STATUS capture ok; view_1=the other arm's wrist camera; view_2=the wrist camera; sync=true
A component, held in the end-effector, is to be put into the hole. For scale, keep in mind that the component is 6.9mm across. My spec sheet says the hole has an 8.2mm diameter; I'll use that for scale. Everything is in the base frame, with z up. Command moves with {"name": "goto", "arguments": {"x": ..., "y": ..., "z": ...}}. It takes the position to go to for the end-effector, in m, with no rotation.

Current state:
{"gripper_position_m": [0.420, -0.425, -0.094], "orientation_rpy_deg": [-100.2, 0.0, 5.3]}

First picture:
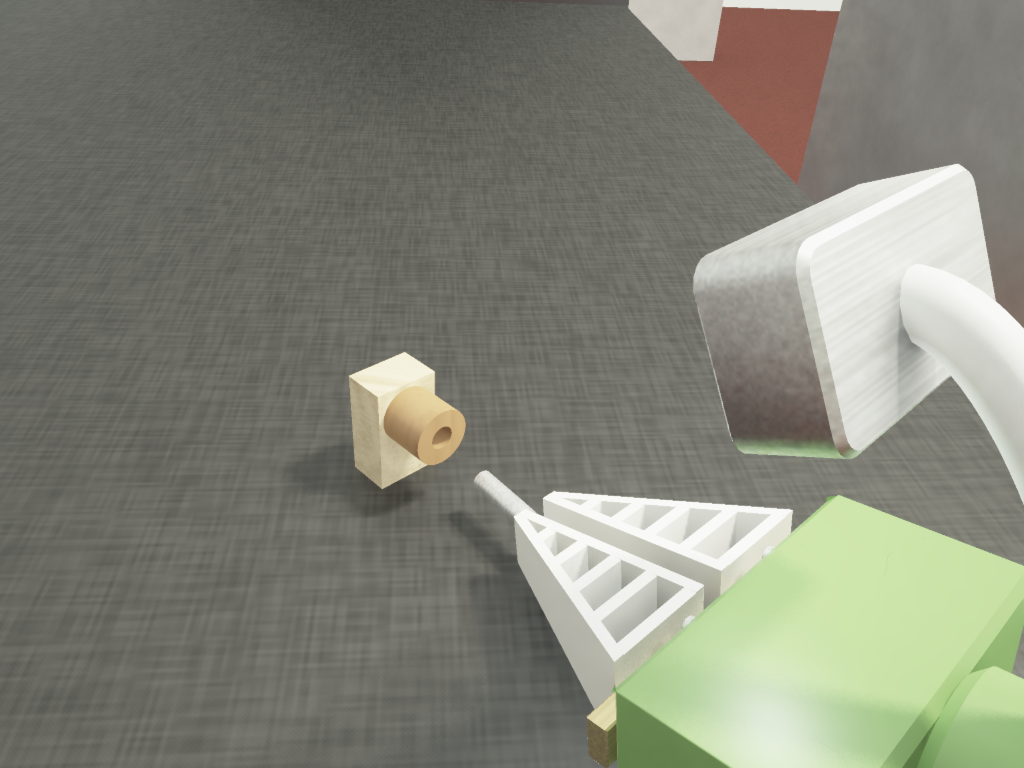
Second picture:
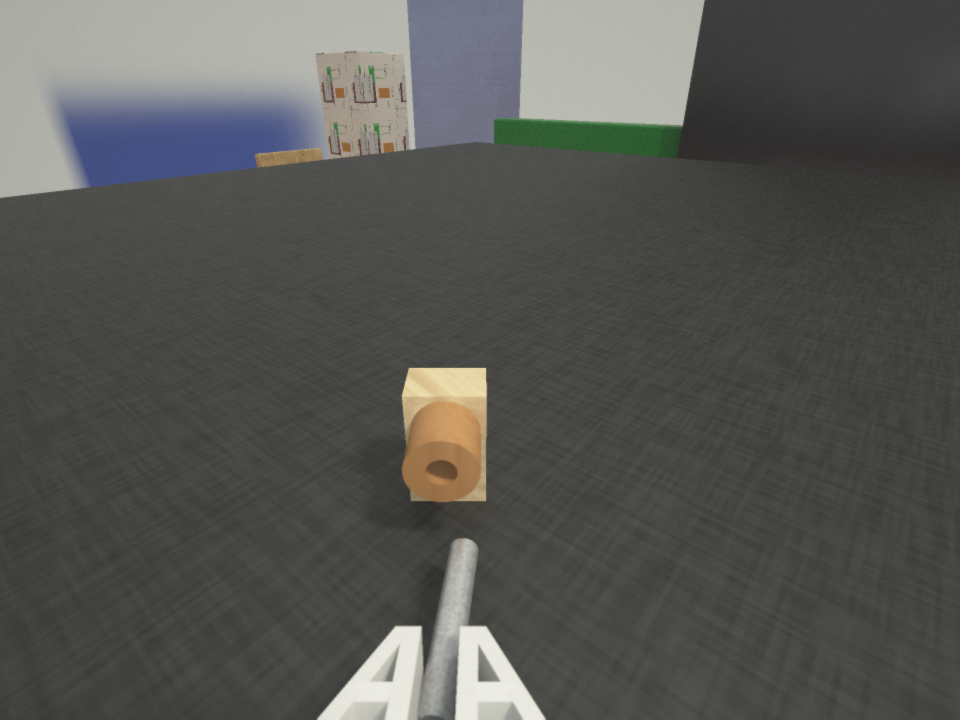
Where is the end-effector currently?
[0.420, -0.425, -0.094]
